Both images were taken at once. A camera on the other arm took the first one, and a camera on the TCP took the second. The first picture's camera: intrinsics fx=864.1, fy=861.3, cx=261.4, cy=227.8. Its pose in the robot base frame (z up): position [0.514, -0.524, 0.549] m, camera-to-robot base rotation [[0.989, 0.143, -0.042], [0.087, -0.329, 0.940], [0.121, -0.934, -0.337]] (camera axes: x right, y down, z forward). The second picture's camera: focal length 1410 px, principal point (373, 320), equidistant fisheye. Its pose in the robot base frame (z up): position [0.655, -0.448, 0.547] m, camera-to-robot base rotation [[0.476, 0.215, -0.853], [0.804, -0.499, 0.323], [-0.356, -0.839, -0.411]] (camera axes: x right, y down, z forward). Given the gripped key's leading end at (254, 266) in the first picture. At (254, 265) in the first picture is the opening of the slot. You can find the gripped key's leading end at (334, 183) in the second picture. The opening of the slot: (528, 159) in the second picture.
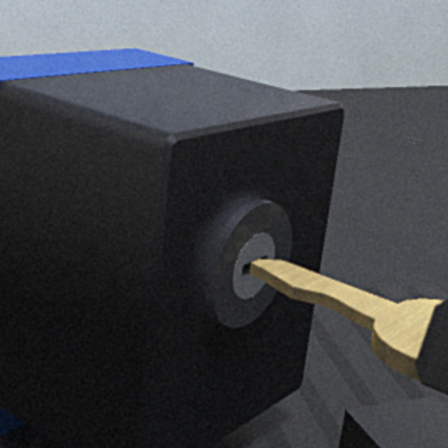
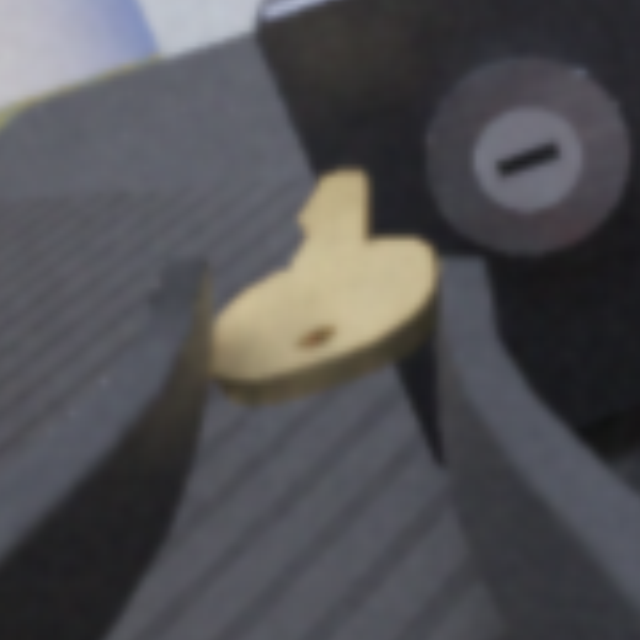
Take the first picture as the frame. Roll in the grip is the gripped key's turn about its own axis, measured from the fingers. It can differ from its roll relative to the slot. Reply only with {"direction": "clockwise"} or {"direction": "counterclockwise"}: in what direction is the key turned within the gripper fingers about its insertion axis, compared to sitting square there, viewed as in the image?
{"direction": "counterclockwise"}

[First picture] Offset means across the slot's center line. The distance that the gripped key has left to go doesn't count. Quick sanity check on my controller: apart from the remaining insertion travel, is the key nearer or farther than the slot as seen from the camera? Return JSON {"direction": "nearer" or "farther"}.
{"direction": "nearer"}
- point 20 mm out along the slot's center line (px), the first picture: (339, 299)
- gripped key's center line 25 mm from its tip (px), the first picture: (386, 317)
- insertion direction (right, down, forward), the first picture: [-0.81, -0.29, 0.52]
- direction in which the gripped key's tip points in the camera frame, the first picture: [-0.81, -0.29, 0.51]
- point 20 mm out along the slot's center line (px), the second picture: (545, 217)
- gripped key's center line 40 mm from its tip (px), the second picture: (324, 335)
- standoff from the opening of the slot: 14.7 mm
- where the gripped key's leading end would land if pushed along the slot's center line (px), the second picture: (337, 143)
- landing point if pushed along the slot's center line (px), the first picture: (187, 240)

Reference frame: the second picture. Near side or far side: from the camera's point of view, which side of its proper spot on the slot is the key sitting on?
Near side

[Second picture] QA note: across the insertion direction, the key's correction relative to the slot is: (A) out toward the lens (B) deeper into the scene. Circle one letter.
B
